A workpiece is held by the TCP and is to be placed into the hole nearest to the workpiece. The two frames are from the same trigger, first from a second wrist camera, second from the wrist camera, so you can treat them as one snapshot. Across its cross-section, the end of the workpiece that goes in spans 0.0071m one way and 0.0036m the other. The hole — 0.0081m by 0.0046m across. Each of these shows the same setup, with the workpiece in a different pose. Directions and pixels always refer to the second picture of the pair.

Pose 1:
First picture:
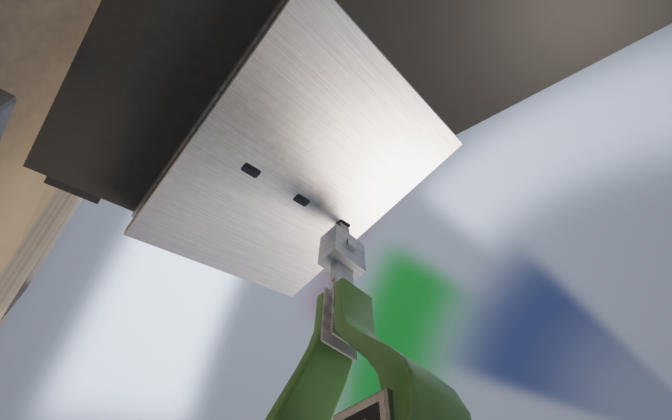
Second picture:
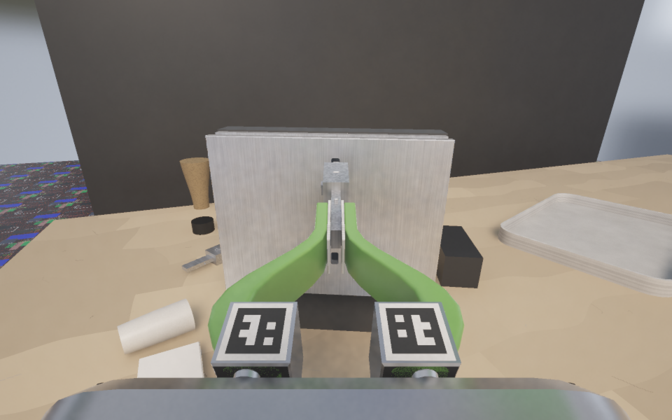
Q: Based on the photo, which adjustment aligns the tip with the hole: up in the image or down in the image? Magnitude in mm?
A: up, 0.2 mm

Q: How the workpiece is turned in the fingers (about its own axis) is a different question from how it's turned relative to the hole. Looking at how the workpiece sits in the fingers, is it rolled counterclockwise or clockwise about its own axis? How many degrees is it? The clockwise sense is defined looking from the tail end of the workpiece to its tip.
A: 0 degrees

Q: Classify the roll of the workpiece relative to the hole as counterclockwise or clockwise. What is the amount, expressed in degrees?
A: 0 degrees

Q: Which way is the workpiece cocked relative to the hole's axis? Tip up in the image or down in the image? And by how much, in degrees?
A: up, 15 degrees
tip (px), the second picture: (335, 166)

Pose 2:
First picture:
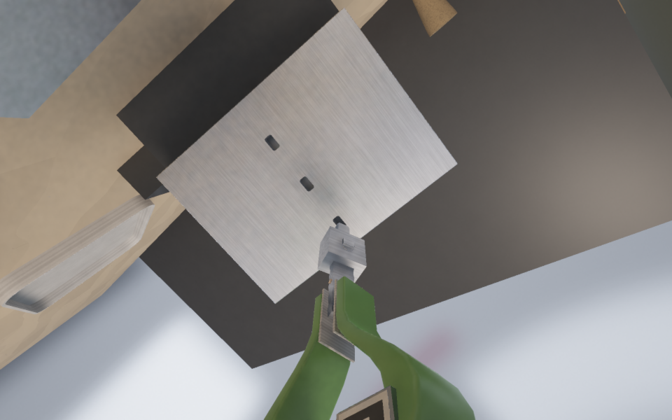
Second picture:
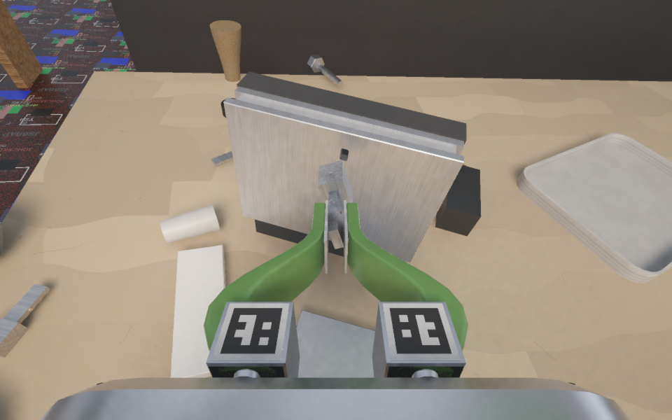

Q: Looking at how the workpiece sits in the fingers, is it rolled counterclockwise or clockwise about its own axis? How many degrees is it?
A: counterclockwise, 17 degrees

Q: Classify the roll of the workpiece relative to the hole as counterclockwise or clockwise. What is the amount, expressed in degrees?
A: counterclockwise, 25 degrees

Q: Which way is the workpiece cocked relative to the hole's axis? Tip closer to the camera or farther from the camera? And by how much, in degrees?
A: farther, 16 degrees
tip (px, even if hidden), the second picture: (336, 166)
